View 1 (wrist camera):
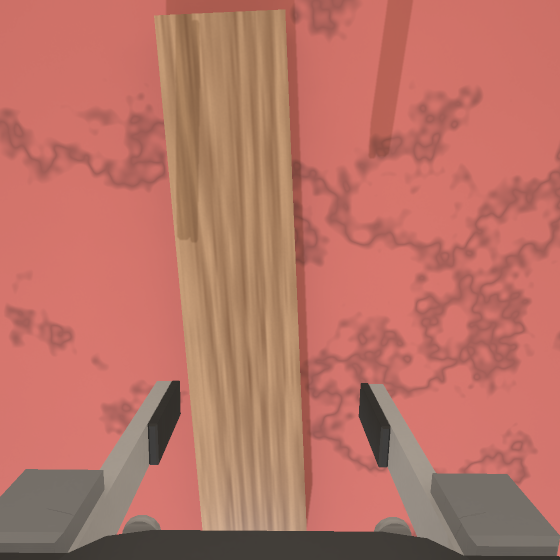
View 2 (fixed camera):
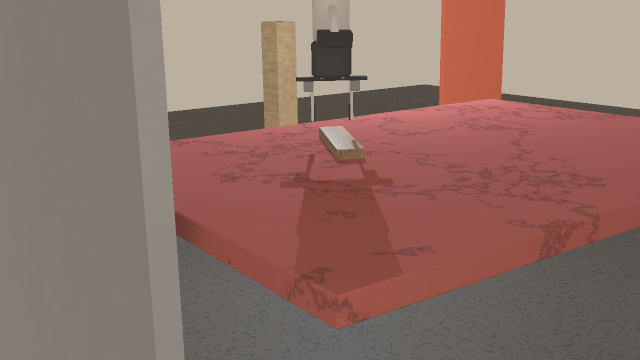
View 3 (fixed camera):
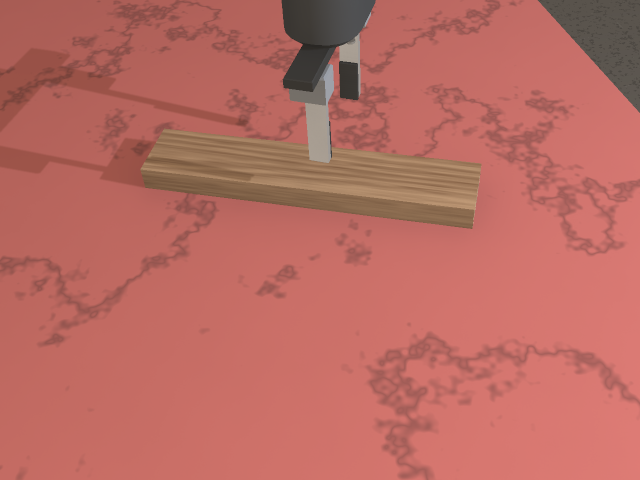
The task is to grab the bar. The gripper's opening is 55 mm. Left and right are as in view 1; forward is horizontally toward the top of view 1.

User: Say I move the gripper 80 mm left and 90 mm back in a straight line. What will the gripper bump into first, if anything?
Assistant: Nothing
